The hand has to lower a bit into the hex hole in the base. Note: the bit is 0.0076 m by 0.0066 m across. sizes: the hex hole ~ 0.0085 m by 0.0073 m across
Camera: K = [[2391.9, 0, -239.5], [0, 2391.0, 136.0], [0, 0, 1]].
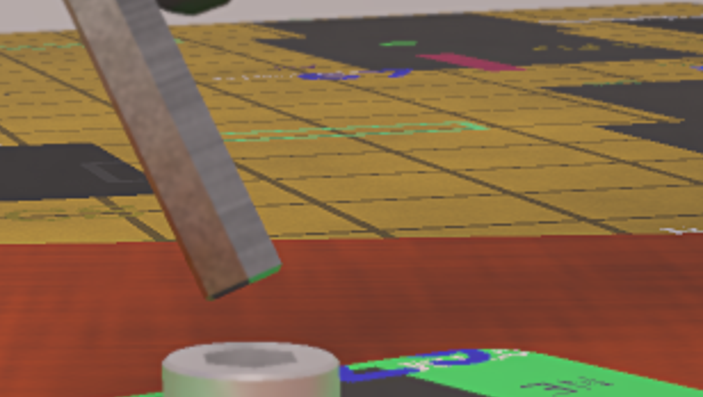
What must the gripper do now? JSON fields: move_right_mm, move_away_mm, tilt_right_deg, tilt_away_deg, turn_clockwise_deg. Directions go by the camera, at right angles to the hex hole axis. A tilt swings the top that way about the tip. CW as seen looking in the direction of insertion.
{"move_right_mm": 0.3, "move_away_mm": -1.5, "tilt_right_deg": 24, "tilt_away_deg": -10, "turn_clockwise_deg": 5}
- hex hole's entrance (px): [249, 357]
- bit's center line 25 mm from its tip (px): [117, 18]
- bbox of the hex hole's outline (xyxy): [203, 348, 297, 367]
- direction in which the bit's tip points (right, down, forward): [0.41, 0.90, -0.14]
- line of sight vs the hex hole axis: 79 deg
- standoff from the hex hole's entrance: 6 mm
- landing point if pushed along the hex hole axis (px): [246, 354]
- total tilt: 26 deg
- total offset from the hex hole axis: 2 mm
